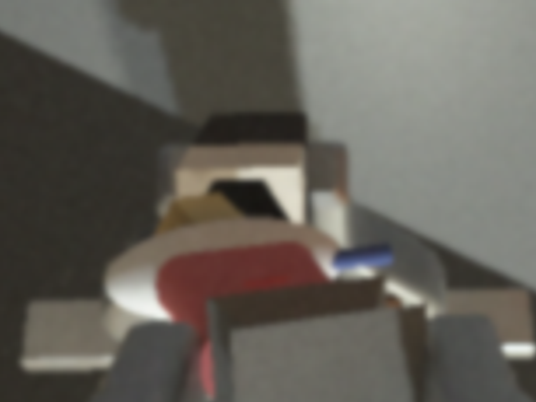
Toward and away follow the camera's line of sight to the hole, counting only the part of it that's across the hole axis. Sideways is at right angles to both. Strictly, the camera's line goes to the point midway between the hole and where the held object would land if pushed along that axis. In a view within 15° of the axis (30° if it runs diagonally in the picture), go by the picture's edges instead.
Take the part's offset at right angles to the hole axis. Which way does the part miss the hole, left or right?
left
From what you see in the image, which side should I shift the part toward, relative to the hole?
The right
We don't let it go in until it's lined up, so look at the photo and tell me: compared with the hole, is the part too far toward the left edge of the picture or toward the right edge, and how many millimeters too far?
Toward the left edge, 5.6 mm
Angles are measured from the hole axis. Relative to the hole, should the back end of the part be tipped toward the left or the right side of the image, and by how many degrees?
Toward the left side, 16.3 degrees
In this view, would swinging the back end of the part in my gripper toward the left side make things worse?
No
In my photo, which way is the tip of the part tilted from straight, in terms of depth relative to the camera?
Away from the camera
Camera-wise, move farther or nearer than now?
Nearer
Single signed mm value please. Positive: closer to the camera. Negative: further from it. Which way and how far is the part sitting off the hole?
-2.5
